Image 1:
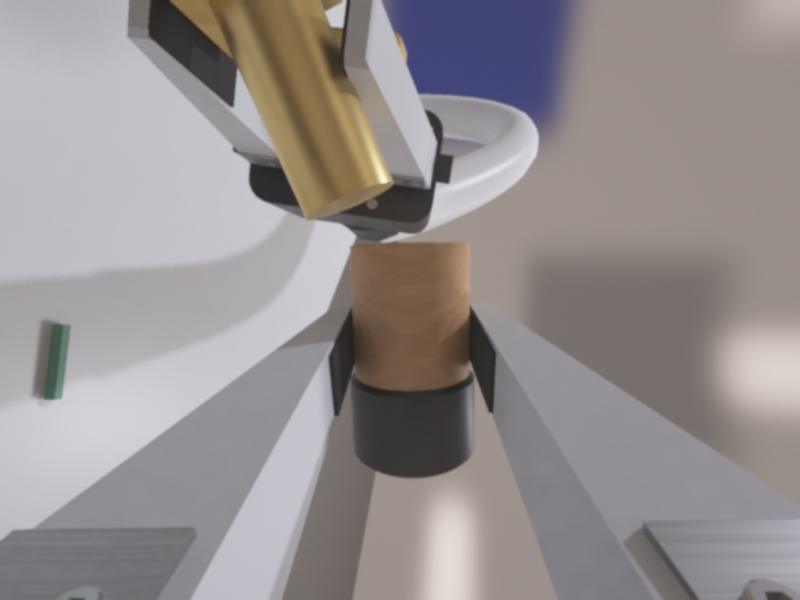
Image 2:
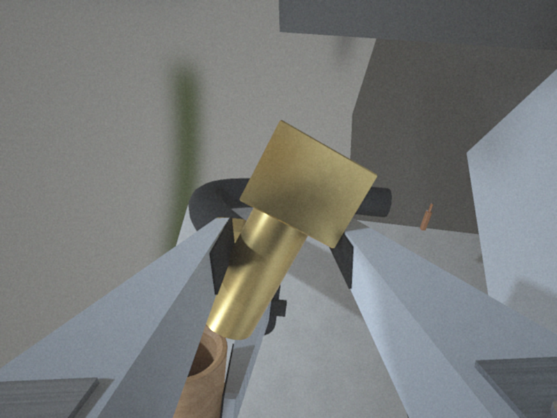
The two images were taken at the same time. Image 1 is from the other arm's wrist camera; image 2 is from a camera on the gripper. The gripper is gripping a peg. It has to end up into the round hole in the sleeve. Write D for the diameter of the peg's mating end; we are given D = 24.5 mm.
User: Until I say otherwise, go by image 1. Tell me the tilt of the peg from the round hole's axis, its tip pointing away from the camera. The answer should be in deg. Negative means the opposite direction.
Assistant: +2
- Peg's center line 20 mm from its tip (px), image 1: (317, 124)

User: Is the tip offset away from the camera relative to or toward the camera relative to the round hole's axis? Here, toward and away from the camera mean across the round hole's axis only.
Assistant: Toward

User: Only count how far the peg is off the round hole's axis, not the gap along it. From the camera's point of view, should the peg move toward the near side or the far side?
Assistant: Toward the far side.
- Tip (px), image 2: (228, 317)
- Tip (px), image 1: (350, 201)
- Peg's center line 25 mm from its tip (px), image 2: (254, 269)
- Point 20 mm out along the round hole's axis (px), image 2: (188, 305)
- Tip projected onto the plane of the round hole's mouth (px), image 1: (352, 245)

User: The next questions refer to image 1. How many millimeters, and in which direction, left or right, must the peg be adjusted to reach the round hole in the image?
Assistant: 15.6 mm, right
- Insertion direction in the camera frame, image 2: [-0.13, 0.96, 0.26]
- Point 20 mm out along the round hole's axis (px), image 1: (407, 170)

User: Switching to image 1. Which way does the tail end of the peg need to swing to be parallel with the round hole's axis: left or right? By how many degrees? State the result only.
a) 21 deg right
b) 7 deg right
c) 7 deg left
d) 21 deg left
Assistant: a
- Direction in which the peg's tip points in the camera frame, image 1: [0.38, 0.91, 0.18]
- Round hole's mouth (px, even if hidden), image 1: (409, 244)
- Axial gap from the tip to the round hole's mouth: 11.2 mm
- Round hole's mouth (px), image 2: (186, 347)
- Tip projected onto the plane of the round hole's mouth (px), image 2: (226, 339)
